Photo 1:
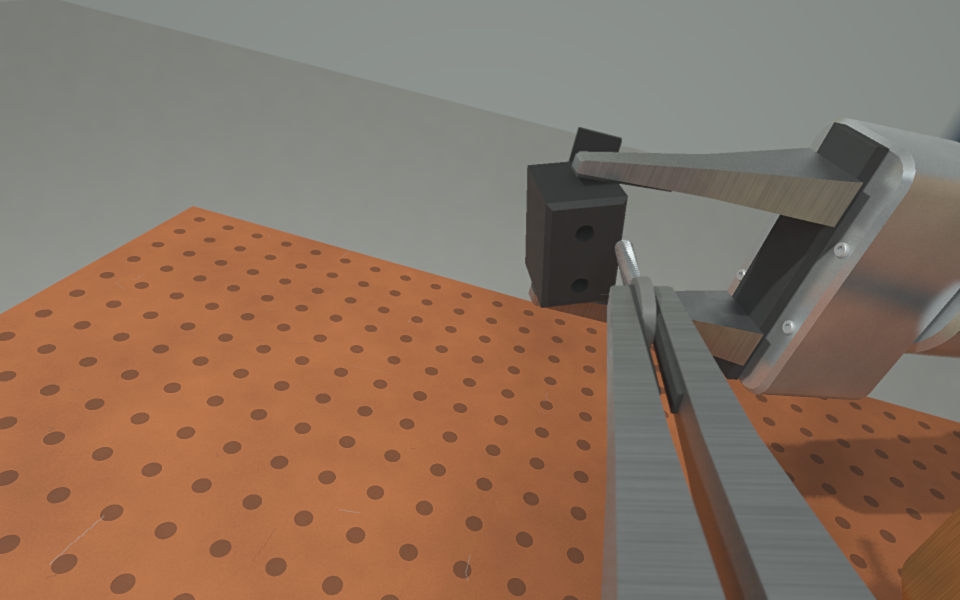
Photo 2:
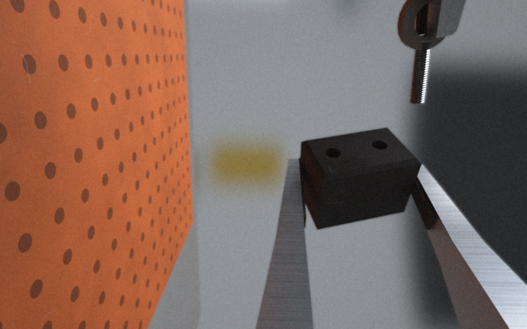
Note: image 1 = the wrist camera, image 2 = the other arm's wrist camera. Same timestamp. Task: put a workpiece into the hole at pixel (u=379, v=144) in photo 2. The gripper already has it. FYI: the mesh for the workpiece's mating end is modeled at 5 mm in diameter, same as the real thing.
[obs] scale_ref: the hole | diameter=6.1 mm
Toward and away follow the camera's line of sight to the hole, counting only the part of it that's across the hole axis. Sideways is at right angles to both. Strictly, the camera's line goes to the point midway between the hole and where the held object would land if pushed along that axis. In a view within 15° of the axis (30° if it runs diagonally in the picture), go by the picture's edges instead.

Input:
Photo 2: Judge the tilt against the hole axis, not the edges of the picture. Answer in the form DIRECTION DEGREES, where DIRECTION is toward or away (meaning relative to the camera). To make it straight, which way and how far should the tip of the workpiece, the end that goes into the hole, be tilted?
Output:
away 6

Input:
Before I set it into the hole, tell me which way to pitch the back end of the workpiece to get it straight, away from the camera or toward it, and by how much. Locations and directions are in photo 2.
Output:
Toward the camera by 6°

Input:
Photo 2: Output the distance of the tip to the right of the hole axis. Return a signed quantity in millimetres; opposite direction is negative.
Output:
8.7

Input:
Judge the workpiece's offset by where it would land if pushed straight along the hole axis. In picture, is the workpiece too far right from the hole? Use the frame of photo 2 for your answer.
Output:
Yes

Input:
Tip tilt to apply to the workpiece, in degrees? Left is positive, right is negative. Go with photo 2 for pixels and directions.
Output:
+9°
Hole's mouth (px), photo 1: (585, 233)
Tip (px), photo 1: (623, 246)
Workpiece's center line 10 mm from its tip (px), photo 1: (629, 269)
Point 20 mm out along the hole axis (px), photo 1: (604, 269)
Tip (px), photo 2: (416, 102)
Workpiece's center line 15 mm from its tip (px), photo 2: (421, 59)
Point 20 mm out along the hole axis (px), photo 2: (390, 100)
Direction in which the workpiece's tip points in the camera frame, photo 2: [0.13, 0.85, 0.50]
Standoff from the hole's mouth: 20.6 mm
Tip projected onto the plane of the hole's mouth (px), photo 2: (402, 148)
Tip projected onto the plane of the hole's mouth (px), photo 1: (601, 211)
